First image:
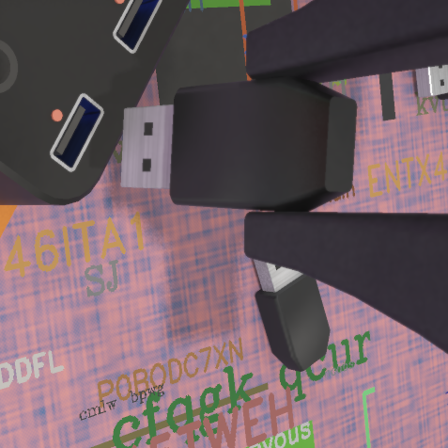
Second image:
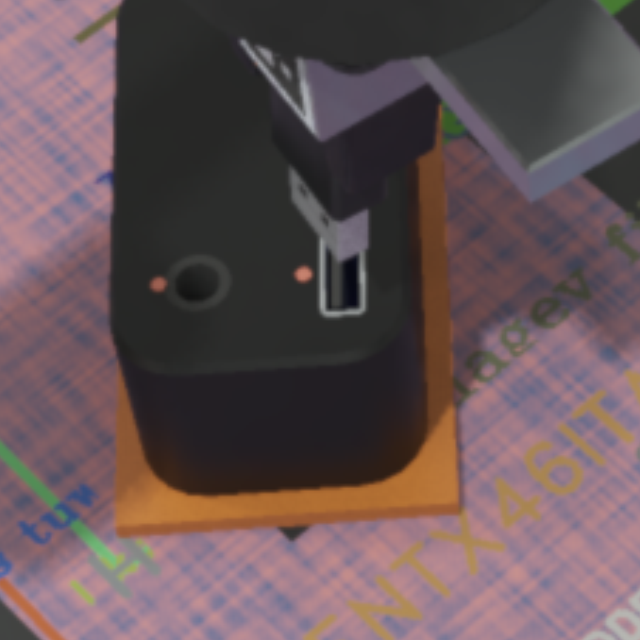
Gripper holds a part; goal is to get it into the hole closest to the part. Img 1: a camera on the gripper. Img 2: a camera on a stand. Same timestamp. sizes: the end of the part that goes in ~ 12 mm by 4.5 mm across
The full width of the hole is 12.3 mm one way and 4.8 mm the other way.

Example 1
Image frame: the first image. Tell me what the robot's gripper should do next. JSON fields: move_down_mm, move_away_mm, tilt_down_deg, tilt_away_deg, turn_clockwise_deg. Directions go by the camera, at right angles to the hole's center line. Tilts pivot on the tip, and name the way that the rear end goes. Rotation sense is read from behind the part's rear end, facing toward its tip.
{"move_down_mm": -3.6, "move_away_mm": 3.0, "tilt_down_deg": -3, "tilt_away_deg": -4, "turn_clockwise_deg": 31}

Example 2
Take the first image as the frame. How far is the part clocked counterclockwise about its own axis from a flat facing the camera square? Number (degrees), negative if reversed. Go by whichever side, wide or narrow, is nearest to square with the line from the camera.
-4
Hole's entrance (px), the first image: [77, 132]
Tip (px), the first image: [132, 148]
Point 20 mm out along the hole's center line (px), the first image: [151, 122]
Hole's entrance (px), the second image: [342, 273]
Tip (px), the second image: [329, 223]
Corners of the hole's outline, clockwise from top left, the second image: [323, 236], [359, 234], [361, 310], [325, 312]
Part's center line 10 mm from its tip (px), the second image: [328, 178]
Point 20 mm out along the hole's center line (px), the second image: [328, 187]
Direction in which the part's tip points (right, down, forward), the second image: [-0.04, 0.58, 0.81]
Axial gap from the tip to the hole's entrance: 18.5 mm
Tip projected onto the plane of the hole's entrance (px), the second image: [342, 302]
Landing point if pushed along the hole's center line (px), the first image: [65, 154]

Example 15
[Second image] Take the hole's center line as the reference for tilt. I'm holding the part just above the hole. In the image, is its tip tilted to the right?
No

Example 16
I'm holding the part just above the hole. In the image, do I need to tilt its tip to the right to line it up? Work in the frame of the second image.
Yes
